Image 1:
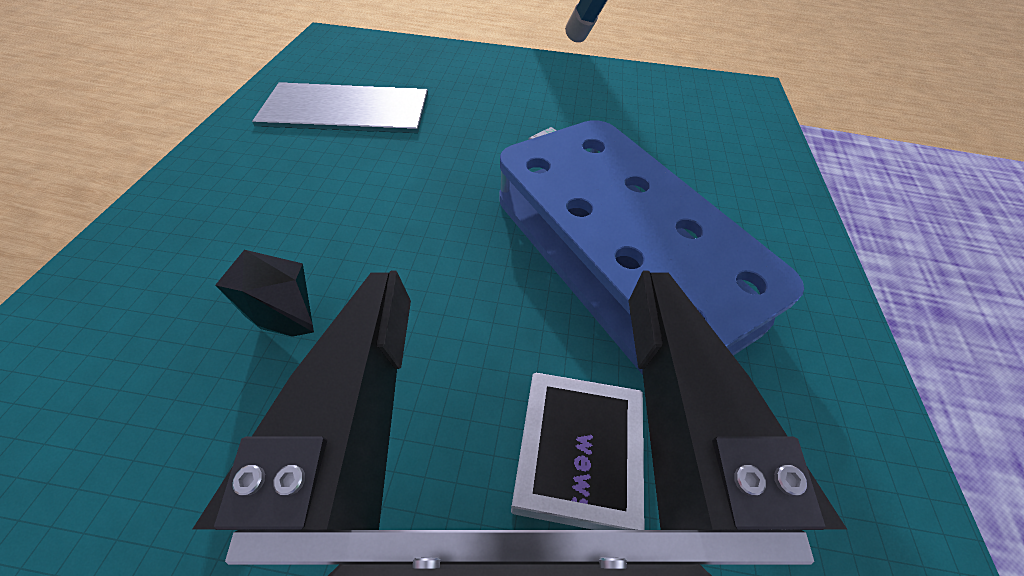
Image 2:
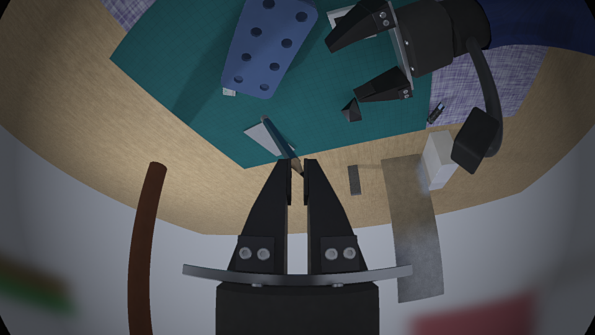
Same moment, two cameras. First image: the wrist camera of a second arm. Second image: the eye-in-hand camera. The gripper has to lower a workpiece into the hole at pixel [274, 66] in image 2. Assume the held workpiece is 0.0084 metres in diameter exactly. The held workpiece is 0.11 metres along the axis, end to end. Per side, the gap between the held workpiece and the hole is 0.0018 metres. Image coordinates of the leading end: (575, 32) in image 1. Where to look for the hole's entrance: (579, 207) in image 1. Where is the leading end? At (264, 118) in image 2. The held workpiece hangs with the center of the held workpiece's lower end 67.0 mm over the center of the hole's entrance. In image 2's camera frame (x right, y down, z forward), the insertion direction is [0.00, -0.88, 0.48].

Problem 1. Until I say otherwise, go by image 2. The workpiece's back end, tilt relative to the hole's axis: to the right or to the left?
Right

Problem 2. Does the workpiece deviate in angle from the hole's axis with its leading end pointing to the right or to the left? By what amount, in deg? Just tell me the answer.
14° left

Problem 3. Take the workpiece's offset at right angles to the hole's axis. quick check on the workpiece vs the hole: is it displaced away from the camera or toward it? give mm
away from the camera, 18.5 mm

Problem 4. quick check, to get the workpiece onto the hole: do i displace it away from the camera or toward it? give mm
toward the camera, 18.5 mm

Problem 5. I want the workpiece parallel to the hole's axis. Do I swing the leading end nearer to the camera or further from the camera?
Nearer

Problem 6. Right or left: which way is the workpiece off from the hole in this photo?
It's off to the left.
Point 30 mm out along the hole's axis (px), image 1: (591, 150)
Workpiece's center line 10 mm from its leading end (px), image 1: (586, 13)
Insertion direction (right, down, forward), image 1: [-0.05, 0.60, 0.80]
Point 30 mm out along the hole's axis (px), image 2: (272, 82)
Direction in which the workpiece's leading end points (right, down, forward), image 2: [-0.34, -0.51, 0.79]
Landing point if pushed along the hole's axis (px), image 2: (270, 78)
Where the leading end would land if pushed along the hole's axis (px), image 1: (554, 184)

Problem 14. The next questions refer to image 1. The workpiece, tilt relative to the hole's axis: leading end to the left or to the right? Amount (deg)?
17° left
